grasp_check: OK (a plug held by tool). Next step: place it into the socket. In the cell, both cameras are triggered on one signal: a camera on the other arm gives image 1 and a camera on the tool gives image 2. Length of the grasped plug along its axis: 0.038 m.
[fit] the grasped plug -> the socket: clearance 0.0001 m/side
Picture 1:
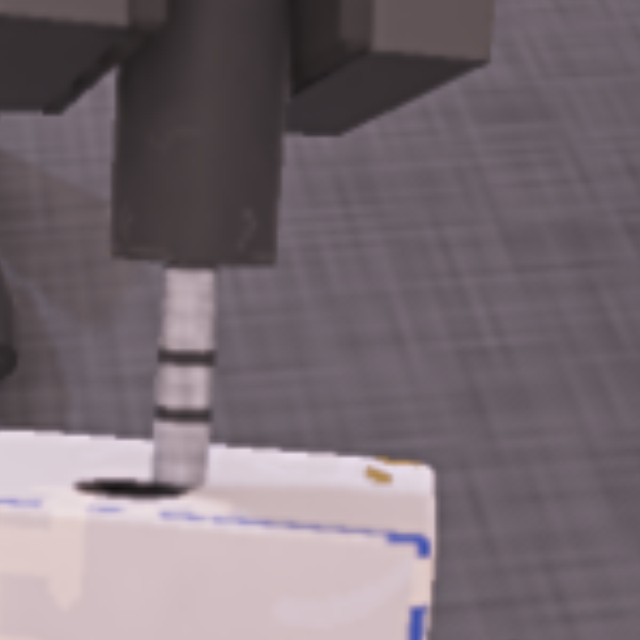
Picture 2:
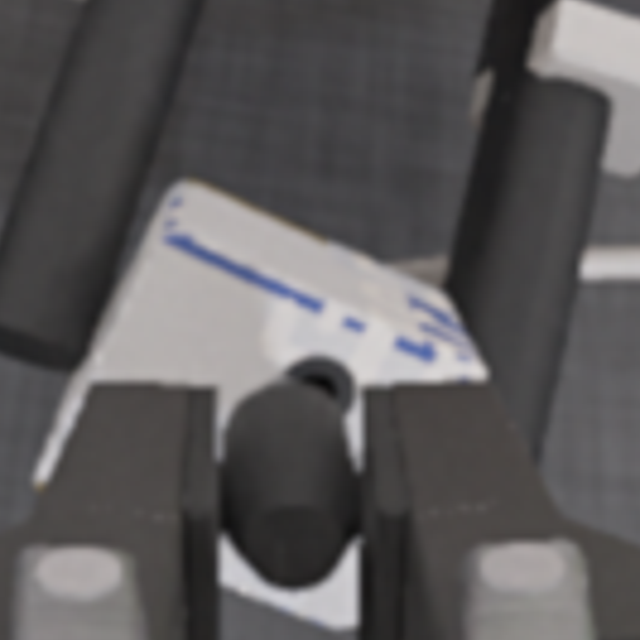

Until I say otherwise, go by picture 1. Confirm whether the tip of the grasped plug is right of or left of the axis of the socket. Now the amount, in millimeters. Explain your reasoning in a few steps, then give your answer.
Tip at [178, 487], socket at [130, 489]
Gap along the axis ≈ 0.2 mm
Pushed straight in, it lands at [178, 489]
Its miss has a component of 48.4 px right
Scale that way ≈ 16.12 px/mm
Offset = 48.4 / 16.12 = 3.0 mm
Answer: Right, 3.0 mm
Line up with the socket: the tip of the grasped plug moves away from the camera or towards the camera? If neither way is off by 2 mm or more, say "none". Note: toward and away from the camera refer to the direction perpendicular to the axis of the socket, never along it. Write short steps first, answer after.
Picture 1: tip at [178, 487], socket at [130, 489]
Picture 2: tip at [281, 392], socket at [317, 392]
Let g be the gap along the axis, d the offset away from picture 1's camera, and s the offset to the right in picture 1
s ≈ 3.0 mm
In picture 1 it looks 0.3 mm out along the axis: 0.98 g + 0.18 d = 0.3
In picture 2 it looks -0.5 mm out along the axis: 0.29 g + 0.86 d - 0.42 s = -0.5
Solving: g = 0.2 mm, d = 0.8 mm
Answer: none
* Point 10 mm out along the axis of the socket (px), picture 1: [138, 327]
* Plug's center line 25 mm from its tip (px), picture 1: [202, 74]
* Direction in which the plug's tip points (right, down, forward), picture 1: [-0.06, 0.98, 0.18]
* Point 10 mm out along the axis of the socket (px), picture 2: [322, 426]
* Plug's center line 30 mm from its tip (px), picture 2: [291, 510]
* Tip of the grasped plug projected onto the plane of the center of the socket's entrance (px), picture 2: [281, 391]
